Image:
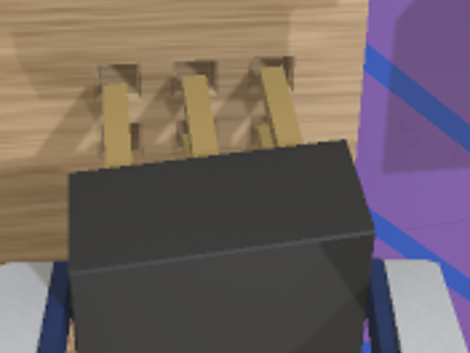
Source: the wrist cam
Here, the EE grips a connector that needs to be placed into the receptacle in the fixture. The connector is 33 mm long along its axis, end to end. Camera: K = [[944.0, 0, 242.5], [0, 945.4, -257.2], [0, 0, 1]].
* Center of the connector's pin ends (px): [194, 113]
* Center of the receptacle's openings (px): [194, 108]
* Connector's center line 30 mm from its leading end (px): [221, 295]
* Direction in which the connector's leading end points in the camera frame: [-0.16, -0.43, 0.89]
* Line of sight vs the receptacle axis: 44.7°
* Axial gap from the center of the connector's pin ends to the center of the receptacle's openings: 2.5 mm
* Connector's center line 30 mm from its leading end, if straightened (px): [202, 292]
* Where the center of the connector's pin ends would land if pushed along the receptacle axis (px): [193, 101]
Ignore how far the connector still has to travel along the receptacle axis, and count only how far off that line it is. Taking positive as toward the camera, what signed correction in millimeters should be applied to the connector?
-1.5 mm
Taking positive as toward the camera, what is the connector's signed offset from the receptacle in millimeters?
+1.5 mm
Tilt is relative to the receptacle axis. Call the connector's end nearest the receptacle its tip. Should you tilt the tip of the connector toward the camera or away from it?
away
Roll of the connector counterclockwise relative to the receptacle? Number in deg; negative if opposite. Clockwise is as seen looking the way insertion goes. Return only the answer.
0.0
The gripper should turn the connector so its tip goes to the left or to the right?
So the tip goes to the right.
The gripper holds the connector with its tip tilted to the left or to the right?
The tip is tilted to the left.
